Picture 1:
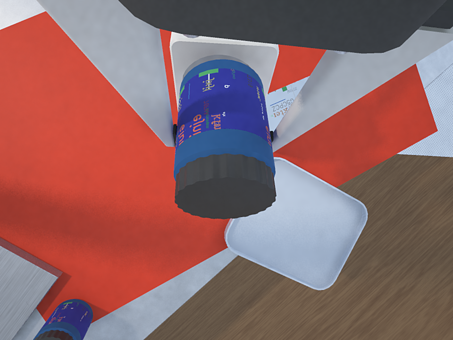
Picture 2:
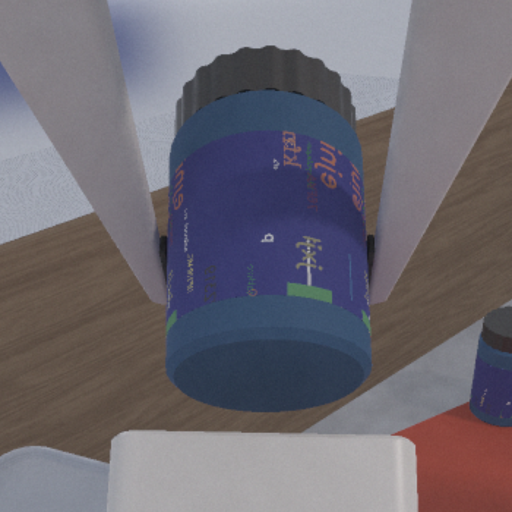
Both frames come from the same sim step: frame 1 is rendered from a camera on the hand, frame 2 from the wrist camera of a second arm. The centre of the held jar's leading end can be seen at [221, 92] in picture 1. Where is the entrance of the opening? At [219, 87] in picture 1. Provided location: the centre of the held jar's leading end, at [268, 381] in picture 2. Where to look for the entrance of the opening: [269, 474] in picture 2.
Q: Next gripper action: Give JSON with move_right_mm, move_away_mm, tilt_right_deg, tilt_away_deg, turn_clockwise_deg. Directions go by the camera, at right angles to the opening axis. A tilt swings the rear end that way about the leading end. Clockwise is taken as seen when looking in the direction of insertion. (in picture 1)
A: {"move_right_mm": -1.5, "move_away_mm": 15.3, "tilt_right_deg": -2, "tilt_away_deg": 1, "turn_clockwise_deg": 0}
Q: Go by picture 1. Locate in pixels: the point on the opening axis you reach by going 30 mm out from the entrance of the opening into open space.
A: [219, 119]
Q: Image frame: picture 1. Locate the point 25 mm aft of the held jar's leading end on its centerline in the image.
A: [222, 122]
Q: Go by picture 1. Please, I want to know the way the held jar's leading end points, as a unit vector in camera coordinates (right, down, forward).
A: [-0.03, -0.86, 0.51]
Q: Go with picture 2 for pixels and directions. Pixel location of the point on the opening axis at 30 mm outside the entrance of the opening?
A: [270, 373]
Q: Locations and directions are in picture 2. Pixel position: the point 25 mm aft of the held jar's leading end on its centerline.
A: [267, 292]
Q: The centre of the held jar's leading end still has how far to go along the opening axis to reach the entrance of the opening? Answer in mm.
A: 21.0 mm
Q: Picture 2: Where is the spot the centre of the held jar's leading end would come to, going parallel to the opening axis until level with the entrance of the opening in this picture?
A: [267, 458]
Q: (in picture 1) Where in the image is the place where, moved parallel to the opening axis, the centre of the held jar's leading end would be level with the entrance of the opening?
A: [221, 70]
